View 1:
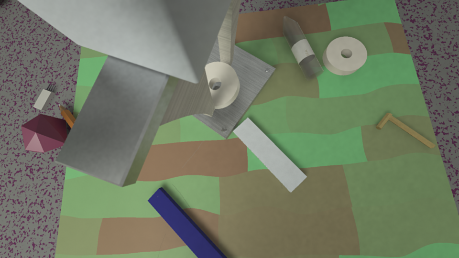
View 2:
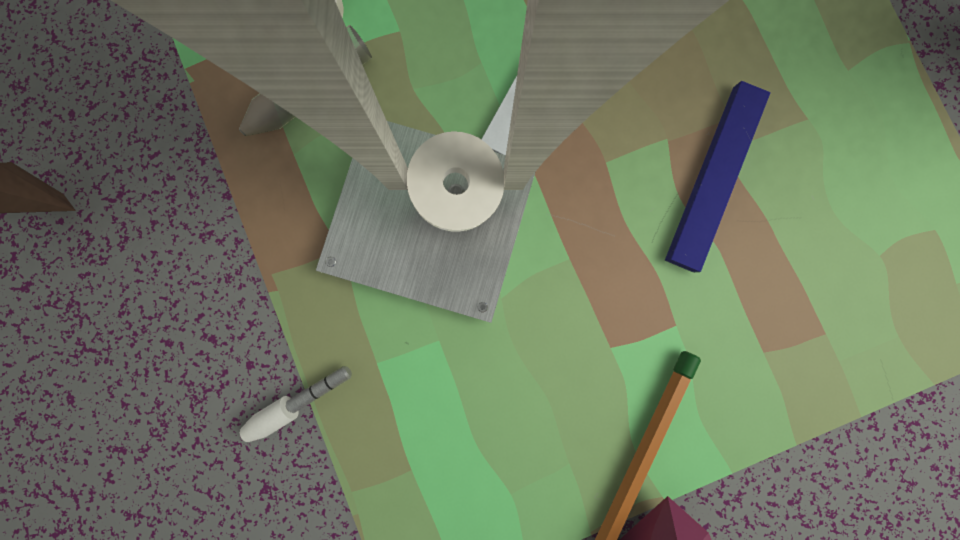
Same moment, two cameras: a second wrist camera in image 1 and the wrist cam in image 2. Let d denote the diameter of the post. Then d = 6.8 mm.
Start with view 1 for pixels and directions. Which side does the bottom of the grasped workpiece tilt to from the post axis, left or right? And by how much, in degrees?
8° right

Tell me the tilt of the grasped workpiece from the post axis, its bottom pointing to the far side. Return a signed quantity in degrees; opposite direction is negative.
1

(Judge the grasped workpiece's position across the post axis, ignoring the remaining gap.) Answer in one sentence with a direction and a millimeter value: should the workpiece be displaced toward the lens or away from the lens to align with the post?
It should be displaced 1.0 mm away from the lens.

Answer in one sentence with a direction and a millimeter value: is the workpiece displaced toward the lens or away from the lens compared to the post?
It is displaced 1.0 mm toward the lens.

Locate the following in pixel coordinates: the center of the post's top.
(216, 88)

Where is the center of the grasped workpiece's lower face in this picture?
(218, 87)

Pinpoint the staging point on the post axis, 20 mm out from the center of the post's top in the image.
(212, 76)

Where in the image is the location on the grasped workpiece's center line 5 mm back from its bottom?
(216, 85)

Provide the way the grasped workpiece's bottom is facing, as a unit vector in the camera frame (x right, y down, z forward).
[0.22, 0.12, 0.97]

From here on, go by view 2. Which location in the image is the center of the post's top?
(456, 191)

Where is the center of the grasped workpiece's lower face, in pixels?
(455, 185)

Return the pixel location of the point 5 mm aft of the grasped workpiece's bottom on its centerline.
(455, 182)

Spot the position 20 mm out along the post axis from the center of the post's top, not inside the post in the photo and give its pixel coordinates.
(451, 174)

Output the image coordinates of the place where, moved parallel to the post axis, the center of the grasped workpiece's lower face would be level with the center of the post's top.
(455, 187)

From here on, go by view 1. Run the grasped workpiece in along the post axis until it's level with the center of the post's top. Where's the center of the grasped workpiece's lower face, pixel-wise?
(218, 89)

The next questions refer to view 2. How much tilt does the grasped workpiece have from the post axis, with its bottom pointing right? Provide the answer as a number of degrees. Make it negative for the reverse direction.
-5

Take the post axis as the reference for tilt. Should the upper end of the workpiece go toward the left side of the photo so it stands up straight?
Yes
